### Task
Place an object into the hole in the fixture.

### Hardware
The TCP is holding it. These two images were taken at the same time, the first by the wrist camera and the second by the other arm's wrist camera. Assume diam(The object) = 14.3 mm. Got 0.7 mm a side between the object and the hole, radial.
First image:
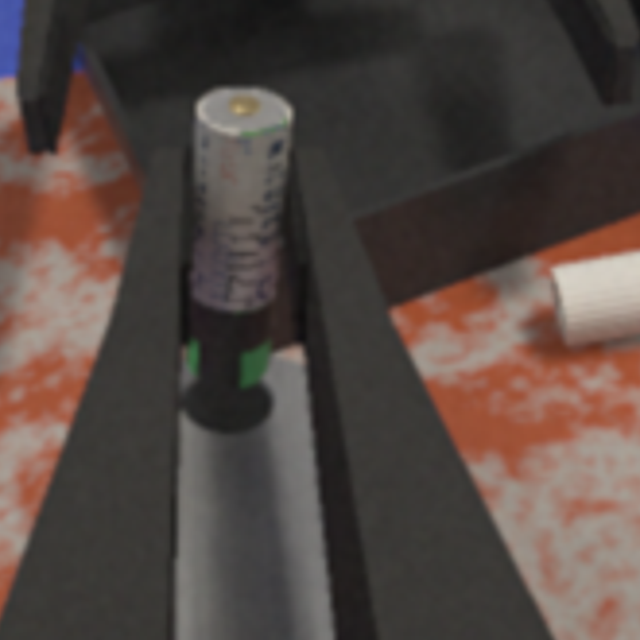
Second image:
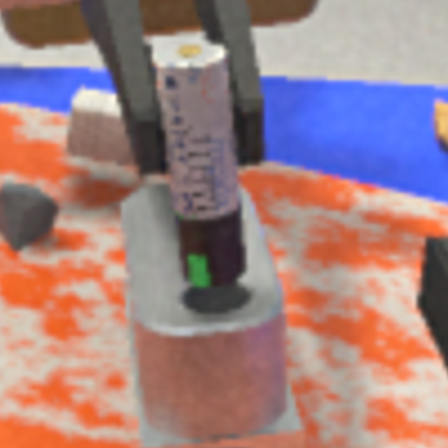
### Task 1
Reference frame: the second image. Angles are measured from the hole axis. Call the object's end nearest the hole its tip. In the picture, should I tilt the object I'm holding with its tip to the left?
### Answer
Yes
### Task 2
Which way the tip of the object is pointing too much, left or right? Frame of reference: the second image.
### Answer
It points too much to the right.
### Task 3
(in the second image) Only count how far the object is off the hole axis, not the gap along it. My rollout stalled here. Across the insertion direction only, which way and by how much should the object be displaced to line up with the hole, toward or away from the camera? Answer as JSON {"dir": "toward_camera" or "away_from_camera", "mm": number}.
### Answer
{"dir": "away_from_camera", "mm": 2.1}
